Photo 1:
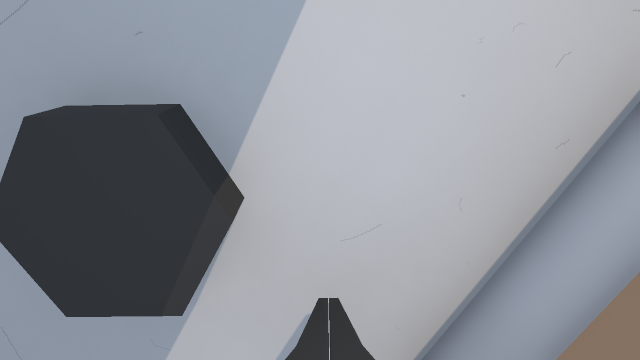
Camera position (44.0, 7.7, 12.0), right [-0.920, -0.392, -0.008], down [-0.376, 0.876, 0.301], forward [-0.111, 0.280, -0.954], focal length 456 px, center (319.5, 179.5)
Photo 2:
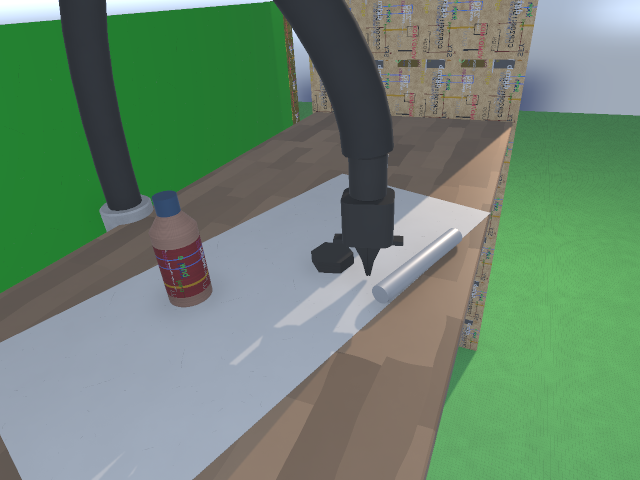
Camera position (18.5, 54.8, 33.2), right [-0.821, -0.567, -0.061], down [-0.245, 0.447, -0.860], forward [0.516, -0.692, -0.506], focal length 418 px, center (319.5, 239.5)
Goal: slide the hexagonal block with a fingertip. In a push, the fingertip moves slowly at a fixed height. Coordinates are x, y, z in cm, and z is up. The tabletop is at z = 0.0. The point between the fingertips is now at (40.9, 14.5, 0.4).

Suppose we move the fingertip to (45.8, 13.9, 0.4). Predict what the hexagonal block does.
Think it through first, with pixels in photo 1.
The push goes from (328, 303) to (174, 225).
In photo 1, it goes mostly left.
The center of mass is at (123, 210). Projected to the push's height, it's at (130, 204).
The push's line passes through the center of mass.
Pushing left, through the center of mass, slides it with almost no turn.
Answer: It slides along with almost no turn.
